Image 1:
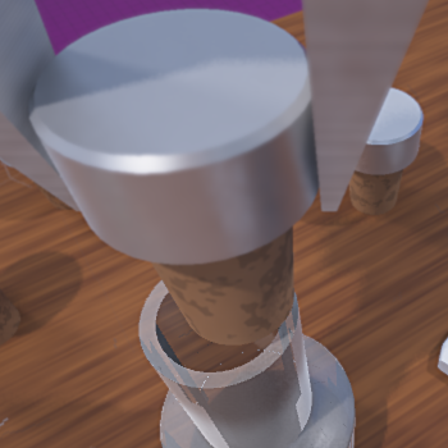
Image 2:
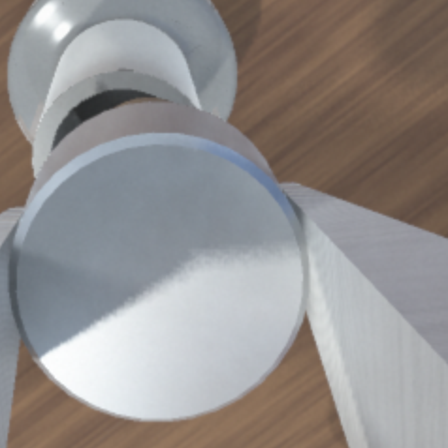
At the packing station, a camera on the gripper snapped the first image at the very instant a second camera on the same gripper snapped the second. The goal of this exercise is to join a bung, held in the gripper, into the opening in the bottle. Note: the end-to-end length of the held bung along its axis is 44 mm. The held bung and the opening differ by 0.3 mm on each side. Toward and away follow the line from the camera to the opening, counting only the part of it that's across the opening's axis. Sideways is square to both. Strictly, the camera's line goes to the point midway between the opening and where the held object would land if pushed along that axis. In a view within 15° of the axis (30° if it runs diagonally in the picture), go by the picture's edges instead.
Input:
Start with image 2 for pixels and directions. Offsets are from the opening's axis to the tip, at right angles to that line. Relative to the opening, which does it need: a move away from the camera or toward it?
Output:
away

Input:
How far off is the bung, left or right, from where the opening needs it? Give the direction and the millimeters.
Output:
4.3 mm right

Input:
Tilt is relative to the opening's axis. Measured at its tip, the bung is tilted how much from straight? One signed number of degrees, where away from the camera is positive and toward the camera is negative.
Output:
+3°
